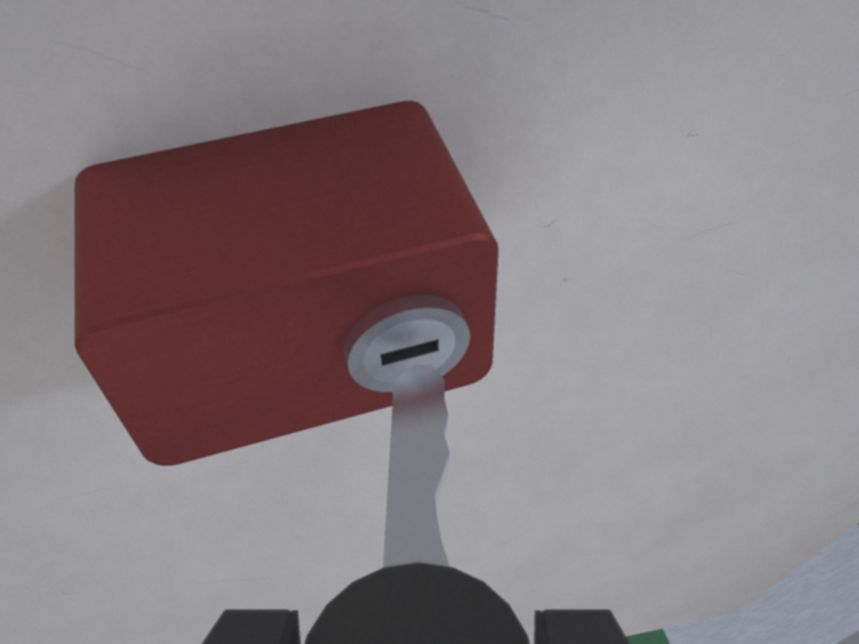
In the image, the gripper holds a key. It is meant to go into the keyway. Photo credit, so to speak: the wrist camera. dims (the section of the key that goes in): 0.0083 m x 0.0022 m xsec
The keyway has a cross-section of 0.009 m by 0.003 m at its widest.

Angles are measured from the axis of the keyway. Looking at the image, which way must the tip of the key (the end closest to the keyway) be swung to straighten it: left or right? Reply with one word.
left

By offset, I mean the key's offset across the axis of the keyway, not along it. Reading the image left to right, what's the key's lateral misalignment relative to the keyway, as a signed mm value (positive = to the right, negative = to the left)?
+0.9 mm

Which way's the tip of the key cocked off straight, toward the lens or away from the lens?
Away

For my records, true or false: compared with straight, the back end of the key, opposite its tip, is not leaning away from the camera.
True
